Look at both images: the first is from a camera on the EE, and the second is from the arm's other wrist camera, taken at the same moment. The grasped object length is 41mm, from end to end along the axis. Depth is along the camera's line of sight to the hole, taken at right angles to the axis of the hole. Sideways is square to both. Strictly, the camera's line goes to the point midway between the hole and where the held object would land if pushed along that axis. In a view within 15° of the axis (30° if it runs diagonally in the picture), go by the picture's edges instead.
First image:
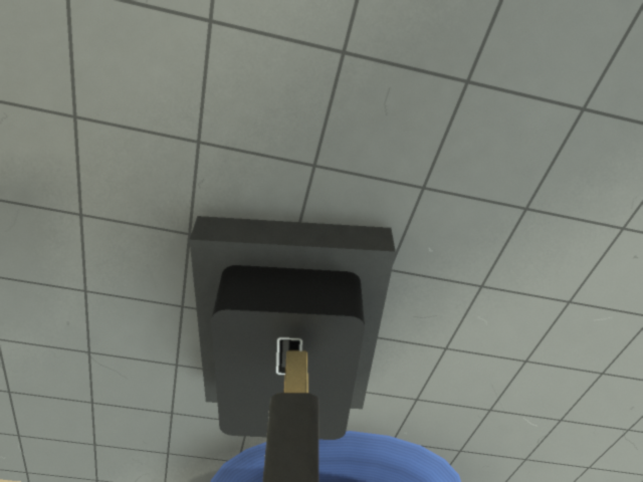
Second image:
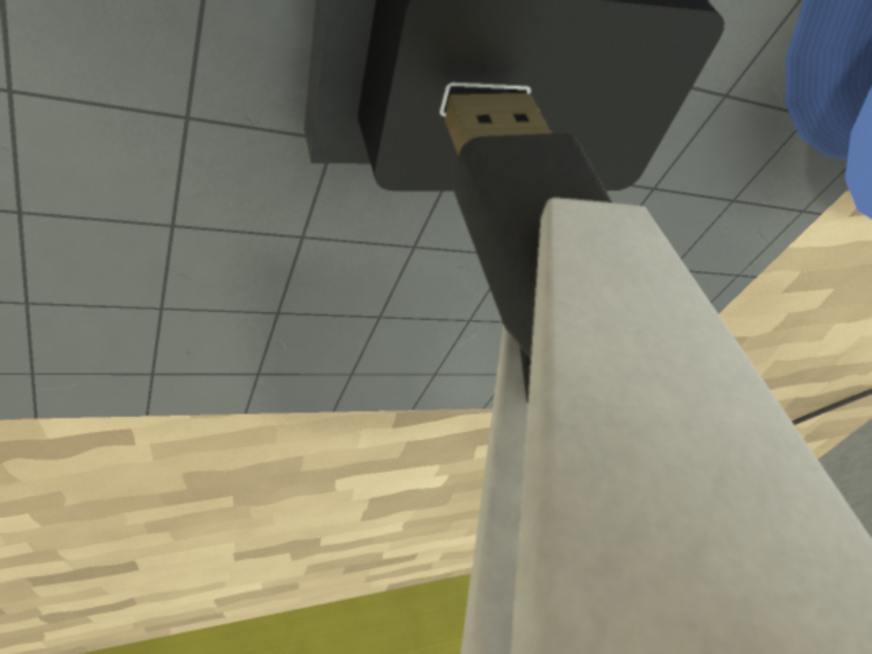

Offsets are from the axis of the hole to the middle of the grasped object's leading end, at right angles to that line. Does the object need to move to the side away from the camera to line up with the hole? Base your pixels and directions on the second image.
Yes

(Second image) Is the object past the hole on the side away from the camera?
No

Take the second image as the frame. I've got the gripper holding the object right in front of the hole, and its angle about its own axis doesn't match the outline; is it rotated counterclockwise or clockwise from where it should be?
It's rotated 4° counterclockwise from where it should be.

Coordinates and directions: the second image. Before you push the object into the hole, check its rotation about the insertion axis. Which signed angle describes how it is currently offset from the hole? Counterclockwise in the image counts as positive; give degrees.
+4°

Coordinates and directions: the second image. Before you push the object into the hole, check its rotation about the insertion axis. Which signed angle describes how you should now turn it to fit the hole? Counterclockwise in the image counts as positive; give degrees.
-4°
